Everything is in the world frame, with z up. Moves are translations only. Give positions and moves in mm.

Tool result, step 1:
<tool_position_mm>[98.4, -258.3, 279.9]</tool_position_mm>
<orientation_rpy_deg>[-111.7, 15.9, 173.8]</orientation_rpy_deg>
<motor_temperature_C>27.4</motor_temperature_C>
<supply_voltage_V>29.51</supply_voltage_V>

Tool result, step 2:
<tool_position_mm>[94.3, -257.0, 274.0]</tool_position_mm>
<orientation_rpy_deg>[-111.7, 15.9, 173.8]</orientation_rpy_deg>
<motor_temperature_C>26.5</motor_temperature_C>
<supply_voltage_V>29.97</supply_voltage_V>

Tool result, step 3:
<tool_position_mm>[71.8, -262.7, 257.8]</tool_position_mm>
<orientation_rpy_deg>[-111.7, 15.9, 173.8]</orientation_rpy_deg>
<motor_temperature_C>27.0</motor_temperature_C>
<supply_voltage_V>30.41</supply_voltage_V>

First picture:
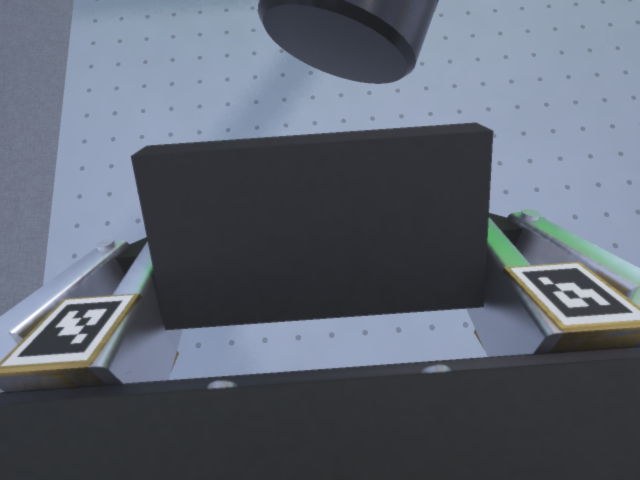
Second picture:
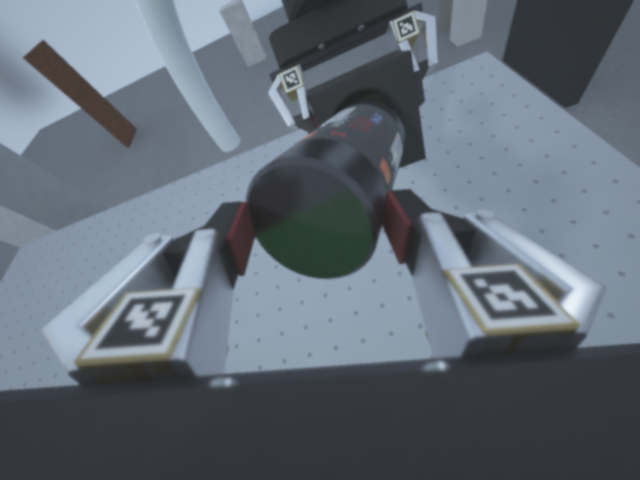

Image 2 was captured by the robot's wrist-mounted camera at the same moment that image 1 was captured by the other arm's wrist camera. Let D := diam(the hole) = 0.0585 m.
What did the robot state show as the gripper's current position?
[71.8, -262.7, 257.8]

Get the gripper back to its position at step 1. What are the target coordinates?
[98.4, -258.3, 279.9]

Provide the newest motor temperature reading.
27.0 C
